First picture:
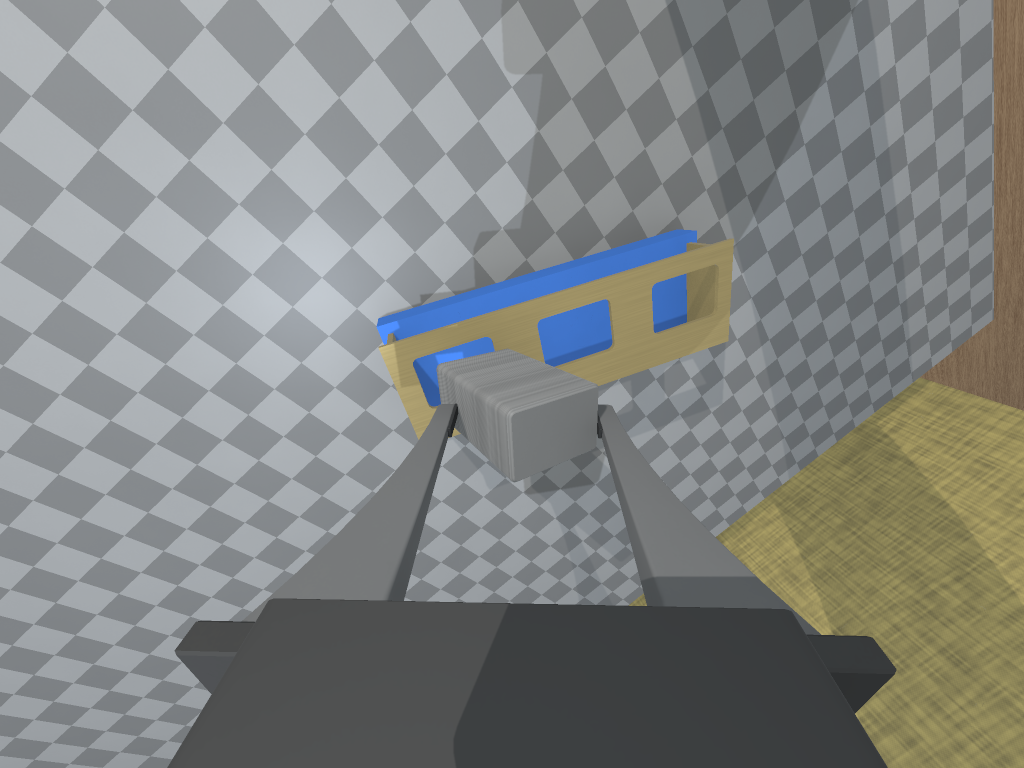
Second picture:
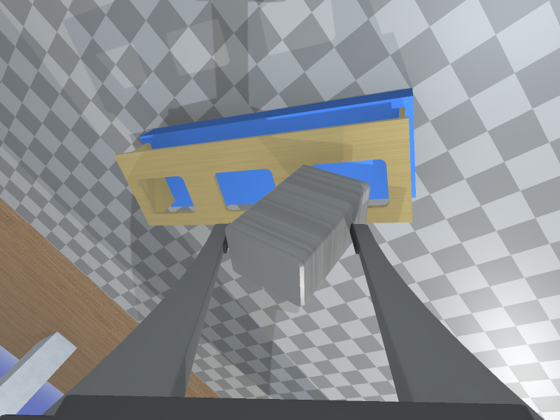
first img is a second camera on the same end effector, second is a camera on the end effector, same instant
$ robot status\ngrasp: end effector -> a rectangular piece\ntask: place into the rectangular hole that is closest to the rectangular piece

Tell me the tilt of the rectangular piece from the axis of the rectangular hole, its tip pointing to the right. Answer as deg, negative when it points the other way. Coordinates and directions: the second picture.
16

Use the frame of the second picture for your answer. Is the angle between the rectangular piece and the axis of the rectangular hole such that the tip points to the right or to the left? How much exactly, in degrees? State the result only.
right, 16°

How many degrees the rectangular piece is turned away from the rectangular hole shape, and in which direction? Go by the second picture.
12° clockwise

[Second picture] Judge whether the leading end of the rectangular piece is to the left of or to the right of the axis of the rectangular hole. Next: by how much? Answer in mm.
left, 6.6 mm

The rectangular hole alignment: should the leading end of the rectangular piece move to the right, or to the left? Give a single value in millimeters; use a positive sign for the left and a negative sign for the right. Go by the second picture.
-6.6

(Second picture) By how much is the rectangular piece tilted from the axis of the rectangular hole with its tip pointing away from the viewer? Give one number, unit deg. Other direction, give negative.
-8

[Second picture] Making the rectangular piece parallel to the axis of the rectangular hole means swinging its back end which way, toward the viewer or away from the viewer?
toward

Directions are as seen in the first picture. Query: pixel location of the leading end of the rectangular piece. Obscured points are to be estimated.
x=477, y=382

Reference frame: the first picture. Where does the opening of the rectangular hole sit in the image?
x=460, y=373

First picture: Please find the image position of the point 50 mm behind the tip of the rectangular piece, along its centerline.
x=536, y=419

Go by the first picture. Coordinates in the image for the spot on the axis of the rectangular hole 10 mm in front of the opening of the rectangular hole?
x=462, y=381

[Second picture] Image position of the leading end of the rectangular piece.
x=333, y=194

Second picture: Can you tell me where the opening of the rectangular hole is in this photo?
x=349, y=186

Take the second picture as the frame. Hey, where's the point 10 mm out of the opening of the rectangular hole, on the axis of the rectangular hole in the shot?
x=346, y=194

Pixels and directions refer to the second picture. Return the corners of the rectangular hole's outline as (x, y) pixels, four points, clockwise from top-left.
x=309, y=165, x=385, y=158, x=389, y=207, x=318, y=209

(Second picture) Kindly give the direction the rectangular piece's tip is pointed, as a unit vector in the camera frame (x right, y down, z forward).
[0.58, -0.52, 0.63]

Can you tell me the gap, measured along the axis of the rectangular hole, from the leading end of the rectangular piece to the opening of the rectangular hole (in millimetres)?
12.4 mm

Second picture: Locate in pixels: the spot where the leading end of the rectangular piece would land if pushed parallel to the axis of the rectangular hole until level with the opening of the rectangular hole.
x=337, y=183

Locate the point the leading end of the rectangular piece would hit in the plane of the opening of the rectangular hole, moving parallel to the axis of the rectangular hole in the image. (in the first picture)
x=472, y=372
